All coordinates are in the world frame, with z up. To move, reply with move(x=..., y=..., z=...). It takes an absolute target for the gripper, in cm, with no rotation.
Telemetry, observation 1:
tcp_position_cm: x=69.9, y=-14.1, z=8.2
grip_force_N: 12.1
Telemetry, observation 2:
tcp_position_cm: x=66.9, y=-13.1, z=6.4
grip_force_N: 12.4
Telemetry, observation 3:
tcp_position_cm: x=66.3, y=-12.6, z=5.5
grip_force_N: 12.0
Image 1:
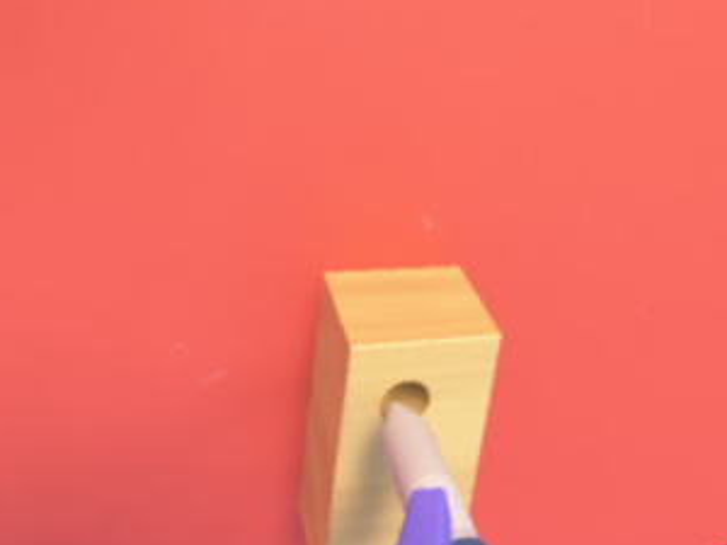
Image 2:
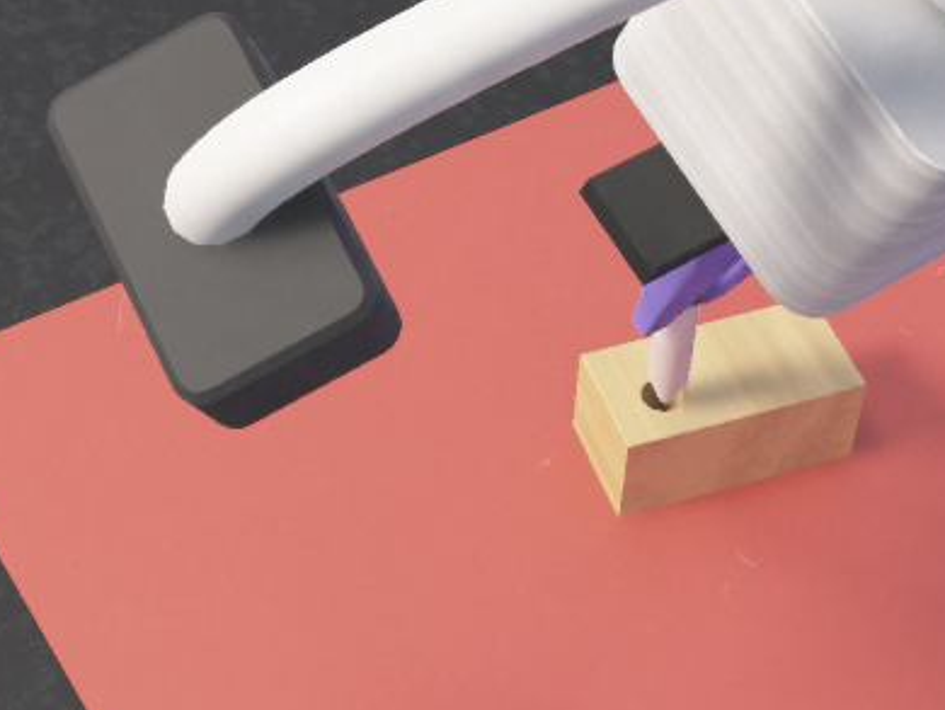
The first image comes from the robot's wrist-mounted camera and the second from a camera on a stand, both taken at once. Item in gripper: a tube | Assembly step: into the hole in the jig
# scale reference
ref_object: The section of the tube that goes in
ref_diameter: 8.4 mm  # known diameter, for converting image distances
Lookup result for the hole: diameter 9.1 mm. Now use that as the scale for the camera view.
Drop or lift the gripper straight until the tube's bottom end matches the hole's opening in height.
move(x=66.3, y=-12.6, z=5.4)

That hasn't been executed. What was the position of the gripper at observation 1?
x=69.9, y=-14.1, z=8.2

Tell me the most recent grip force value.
12.0 N
